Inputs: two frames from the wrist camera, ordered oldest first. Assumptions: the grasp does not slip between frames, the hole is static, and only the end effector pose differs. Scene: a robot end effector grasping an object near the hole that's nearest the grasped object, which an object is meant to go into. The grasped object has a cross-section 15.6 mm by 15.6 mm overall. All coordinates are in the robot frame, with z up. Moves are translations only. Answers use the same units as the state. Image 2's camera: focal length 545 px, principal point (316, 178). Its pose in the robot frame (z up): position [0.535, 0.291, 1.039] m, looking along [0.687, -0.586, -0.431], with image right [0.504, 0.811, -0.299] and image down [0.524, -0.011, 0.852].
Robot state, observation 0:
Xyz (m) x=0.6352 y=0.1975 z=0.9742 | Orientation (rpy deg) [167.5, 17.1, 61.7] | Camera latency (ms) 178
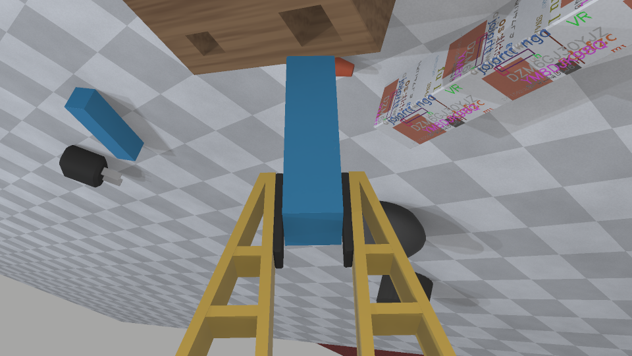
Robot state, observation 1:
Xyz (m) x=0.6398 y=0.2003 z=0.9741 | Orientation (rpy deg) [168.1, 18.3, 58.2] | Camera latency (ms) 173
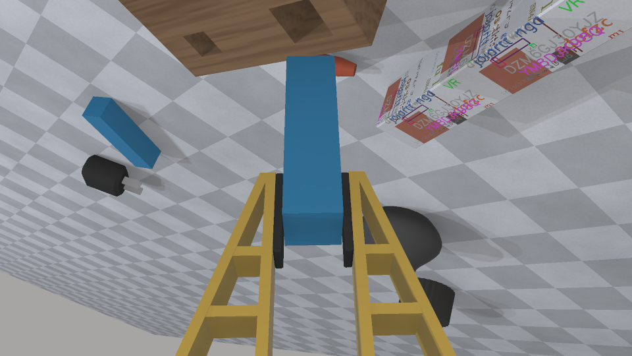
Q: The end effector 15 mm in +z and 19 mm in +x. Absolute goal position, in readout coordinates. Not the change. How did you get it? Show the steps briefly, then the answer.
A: Now at x=0.6398 y=0.2003 z=0.9741
Move by x=0.0190 y=0.0000 z=0.0150
x: 0.6398 + 0.0190 = 0.6588
y: 0.2003 + 0.0000 = 0.2003
z: 0.9741 + 0.0150 = 0.9891
So: x=0.6588 y=0.2003 z=0.9891

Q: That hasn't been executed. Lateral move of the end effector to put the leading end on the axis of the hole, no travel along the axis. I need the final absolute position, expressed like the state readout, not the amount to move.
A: x=0.6273 y=0.1998 z=0.9741

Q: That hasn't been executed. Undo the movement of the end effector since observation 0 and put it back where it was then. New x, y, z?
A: x=0.6352 y=0.1975 z=0.9742

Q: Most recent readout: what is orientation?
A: [168.1, 18.3, 58.2]
